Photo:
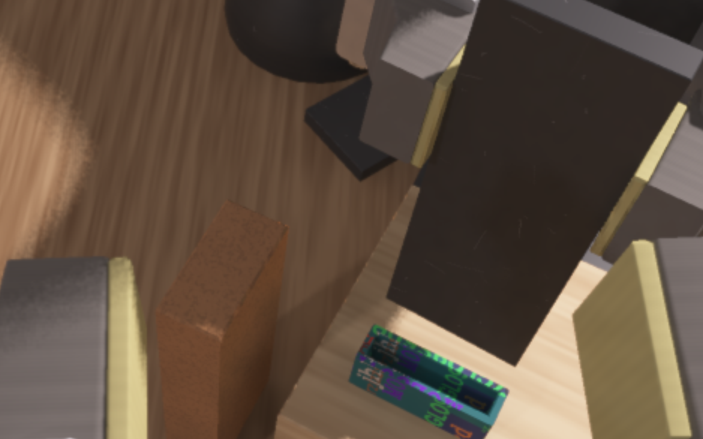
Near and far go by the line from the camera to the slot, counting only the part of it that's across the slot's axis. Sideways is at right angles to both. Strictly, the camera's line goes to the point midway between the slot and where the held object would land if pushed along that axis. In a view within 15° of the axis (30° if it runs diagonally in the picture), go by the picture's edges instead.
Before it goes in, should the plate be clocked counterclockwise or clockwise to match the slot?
counterclockwise
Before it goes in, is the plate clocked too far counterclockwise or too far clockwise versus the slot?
clockwise
